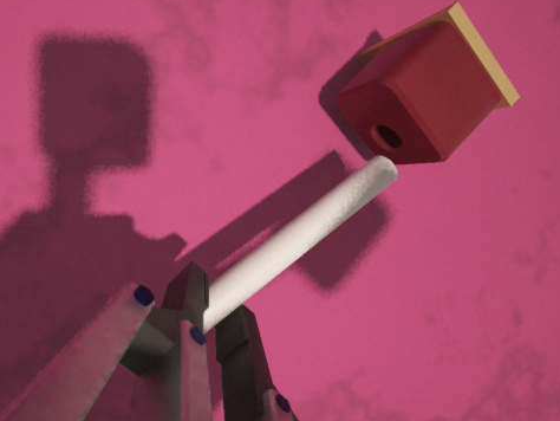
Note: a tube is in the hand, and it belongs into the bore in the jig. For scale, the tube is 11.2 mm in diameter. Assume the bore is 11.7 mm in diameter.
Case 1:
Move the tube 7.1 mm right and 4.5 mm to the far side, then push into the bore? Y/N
No. That move goes the wrong way. Tilt the tube's rear end 7° right and 8° to the far side, pivoting on its tip. Move the tube 7.1 mm left and 4.5 mm to the far side. Then push it straight in.
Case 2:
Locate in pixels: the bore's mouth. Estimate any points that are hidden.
(386, 138)
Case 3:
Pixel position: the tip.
(384, 168)
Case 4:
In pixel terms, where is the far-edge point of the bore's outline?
(381, 144)
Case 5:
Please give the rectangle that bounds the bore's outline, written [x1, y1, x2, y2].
[373, 127, 400, 150]
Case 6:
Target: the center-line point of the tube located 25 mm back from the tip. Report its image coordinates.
(335, 207)
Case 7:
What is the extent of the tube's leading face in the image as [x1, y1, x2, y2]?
[372, 155, 397, 181]
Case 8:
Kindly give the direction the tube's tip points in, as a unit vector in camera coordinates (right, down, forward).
[0.79, -0.57, 0.22]
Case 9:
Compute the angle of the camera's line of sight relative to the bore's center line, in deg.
60°
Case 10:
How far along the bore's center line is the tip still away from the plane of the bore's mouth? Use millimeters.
12.1 mm
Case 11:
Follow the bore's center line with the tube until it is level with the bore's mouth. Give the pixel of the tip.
(406, 146)
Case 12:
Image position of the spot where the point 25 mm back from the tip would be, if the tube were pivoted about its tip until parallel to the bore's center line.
(338, 216)
